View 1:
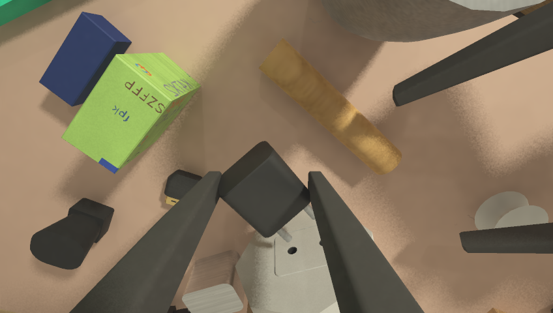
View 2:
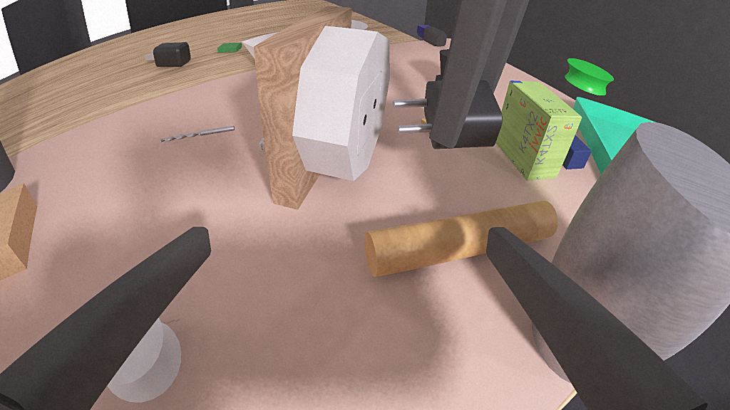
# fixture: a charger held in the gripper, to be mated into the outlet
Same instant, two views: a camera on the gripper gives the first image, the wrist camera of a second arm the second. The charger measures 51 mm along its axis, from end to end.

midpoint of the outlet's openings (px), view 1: [308, 246]
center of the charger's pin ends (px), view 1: [302, 228]
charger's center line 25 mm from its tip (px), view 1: [275, 200]
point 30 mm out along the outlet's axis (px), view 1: [294, 204]
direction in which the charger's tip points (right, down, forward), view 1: [0.59, 0.69, 0.41]
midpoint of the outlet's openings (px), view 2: [370, 111]
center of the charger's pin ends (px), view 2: [395, 116]
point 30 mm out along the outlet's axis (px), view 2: [427, 122]
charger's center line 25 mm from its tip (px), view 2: [443, 114]
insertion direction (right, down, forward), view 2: [-0.96, -0.23, 0.18]
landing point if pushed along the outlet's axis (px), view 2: [370, 111]
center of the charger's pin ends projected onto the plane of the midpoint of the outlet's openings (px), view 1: [308, 246]
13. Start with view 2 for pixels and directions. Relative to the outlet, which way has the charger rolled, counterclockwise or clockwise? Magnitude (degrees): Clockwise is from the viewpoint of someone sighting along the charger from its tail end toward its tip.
15.5 deg counterclockwise
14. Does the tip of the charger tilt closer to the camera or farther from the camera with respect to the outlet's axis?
closer
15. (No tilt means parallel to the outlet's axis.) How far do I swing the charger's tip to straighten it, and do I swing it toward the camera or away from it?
14.4°, away from the camera
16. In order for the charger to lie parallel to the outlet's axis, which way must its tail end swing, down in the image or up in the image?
down
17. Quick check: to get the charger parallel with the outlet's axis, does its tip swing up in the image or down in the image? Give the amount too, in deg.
14.5 deg up
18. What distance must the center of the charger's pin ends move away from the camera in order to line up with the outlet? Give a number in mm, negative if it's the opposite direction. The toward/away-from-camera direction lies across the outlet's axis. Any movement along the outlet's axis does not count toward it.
0
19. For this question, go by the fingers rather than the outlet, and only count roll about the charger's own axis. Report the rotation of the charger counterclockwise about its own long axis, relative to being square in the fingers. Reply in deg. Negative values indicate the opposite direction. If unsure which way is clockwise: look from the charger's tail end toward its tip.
19.9
